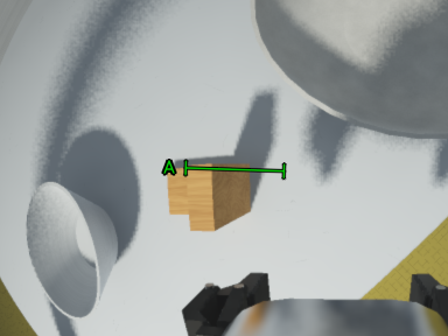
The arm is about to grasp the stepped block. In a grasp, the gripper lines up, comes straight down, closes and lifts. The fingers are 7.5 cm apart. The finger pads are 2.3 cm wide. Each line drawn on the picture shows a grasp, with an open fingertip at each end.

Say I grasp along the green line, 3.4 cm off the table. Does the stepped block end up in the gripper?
Yes.
